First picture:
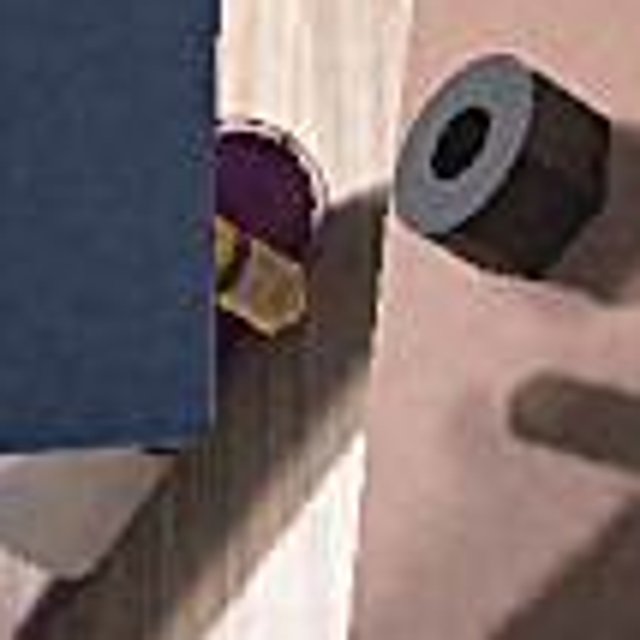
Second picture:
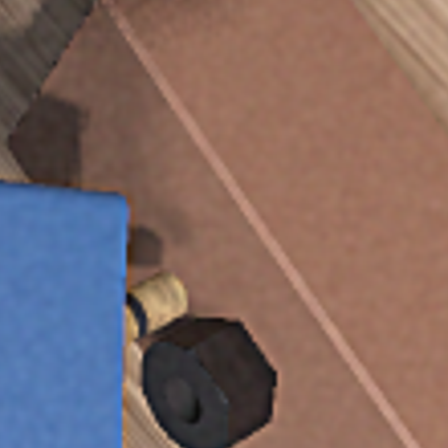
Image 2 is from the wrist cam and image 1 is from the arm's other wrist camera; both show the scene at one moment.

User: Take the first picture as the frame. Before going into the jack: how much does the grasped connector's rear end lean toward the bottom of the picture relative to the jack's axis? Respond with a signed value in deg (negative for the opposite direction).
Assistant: -2.0

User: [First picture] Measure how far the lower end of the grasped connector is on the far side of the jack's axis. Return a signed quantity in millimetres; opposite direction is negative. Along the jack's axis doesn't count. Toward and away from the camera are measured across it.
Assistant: +3.7

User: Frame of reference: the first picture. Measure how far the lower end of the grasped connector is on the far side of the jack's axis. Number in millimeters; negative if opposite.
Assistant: +3.7
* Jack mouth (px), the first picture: (461, 143)
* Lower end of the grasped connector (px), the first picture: (289, 303)
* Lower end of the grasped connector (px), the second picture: (176, 290)
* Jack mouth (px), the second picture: (183, 400)
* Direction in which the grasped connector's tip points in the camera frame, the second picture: [0.58, -0.44, 0.69]
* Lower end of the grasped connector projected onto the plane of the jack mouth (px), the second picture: (193, 281)
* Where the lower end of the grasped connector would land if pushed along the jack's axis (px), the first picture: (315, 317)
